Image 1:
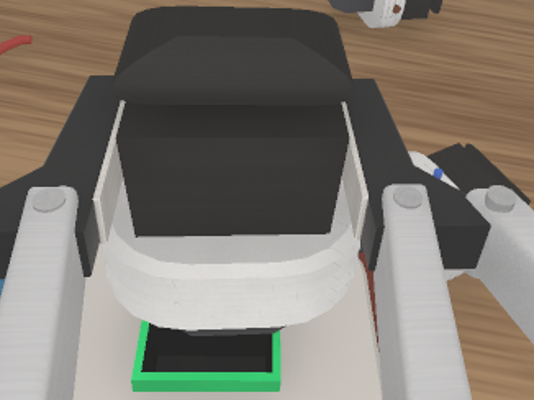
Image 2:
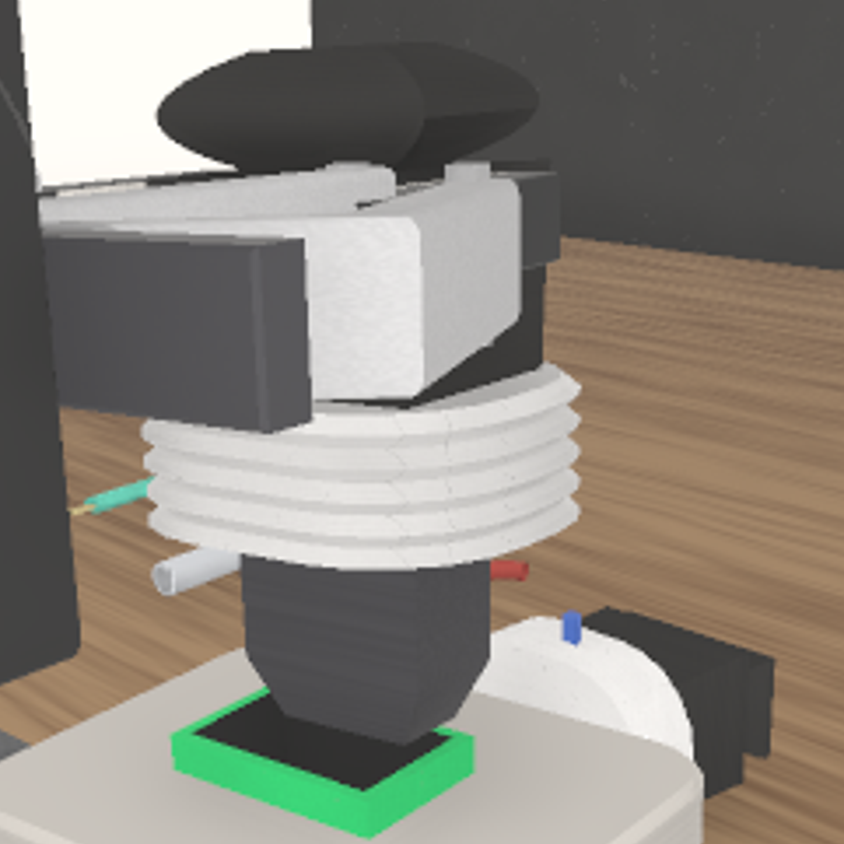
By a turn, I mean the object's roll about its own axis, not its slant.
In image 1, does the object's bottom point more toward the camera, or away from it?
Away

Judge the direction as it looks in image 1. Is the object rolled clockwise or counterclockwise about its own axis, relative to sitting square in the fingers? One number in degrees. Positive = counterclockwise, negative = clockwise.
0

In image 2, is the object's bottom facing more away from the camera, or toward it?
Away
